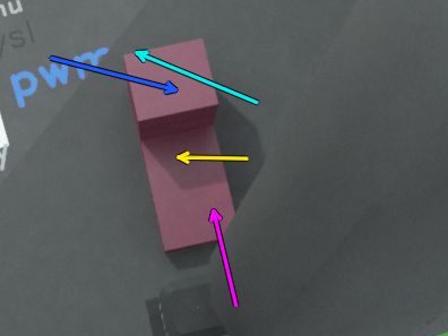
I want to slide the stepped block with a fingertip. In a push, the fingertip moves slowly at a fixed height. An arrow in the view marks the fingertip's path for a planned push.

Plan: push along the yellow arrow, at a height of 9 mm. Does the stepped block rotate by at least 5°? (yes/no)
yes
